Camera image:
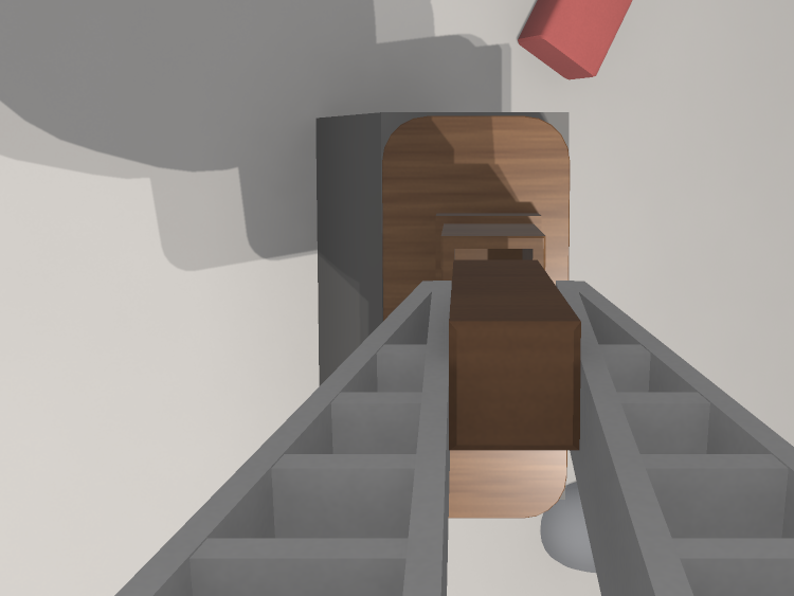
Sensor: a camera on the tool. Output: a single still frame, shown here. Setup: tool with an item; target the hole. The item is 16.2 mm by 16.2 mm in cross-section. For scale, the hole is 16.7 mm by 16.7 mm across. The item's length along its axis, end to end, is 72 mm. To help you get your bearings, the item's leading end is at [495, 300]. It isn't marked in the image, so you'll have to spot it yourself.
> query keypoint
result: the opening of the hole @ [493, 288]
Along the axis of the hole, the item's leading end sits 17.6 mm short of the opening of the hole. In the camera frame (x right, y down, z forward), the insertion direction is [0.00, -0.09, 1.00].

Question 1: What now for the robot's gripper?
It's lined up and straight, so guide it straight in.
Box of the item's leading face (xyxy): [458, 264, 531, 336]
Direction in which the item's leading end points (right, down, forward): [0.00, -0.09, 1.00]
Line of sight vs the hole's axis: 8 degrees
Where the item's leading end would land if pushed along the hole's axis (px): [492, 288]
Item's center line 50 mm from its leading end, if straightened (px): [507, 352]
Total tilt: 0 degrees
